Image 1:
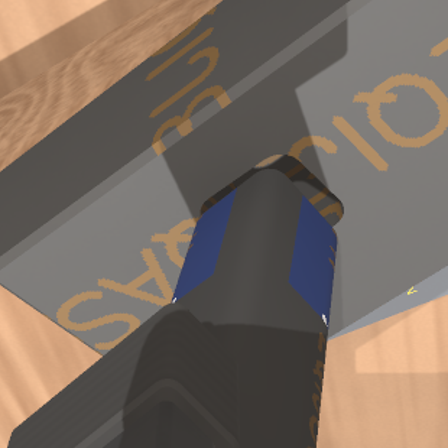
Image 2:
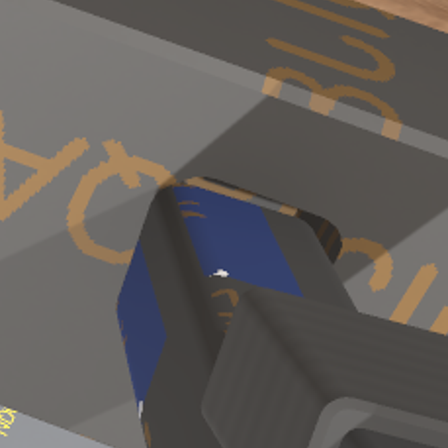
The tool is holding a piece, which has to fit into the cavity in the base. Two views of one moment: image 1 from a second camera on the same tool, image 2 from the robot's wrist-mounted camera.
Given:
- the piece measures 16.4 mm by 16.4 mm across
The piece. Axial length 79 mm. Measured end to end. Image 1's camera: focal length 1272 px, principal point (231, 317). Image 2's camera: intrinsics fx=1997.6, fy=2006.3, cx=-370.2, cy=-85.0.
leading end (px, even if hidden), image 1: (266, 232)
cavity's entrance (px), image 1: (272, 212)
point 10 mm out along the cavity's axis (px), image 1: (281, 259)
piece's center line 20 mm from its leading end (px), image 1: (252, 300)
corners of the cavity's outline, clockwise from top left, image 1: (190, 211), (283, 146), (353, 213), (262, 272)
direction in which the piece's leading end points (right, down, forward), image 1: [0.12, -0.50, 0.86]
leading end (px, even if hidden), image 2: (215, 275)
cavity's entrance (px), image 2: (233, 262)
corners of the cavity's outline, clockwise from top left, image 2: (183, 167), (354, 228), (281, 353), (118, 293)
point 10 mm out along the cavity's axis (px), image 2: (233, 328)
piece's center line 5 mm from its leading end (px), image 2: (221, 293)
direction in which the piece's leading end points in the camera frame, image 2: [0.16, -0.17, 0.97]
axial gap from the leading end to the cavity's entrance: 0.0028 m
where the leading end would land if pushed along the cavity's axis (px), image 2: (215, 258)
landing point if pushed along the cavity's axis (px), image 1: (264, 219)
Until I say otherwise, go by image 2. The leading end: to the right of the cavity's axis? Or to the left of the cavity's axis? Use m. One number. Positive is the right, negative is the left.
-0.0017
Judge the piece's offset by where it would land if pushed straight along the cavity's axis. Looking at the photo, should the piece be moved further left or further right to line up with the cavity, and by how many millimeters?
Further right, 1.7 mm
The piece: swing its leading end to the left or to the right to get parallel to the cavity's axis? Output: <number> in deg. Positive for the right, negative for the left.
7
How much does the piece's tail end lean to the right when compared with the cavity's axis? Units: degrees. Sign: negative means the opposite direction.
7
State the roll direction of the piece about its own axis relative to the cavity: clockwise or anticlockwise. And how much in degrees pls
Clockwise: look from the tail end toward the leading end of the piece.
3° anticlockwise
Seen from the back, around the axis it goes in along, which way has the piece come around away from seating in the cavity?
Counterclockwise
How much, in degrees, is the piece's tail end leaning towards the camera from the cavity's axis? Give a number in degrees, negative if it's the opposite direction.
19
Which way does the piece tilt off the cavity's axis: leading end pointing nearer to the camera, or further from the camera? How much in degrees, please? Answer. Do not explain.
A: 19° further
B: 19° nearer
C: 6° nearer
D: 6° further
A
